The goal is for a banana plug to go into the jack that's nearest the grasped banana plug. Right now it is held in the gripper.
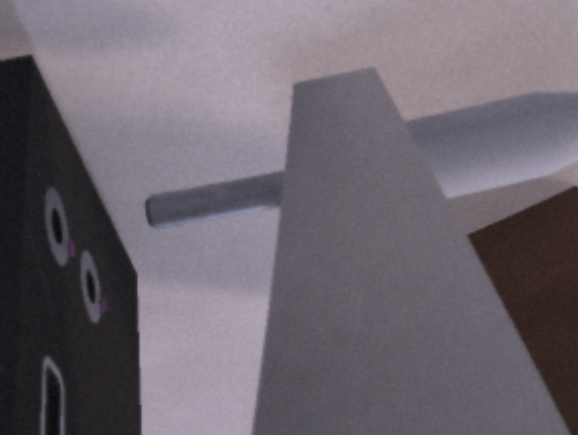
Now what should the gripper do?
It's lined up and straight, so slide it straight in.

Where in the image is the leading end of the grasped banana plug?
(147, 213)

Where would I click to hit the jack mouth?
(56, 226)

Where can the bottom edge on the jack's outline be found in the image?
(59, 245)

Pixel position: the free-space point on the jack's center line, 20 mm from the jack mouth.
(228, 198)

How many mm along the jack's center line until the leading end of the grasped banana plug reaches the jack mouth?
10.7 mm

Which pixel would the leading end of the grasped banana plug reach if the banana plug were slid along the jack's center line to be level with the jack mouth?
(56, 227)

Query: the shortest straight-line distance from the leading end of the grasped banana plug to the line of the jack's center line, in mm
0.2
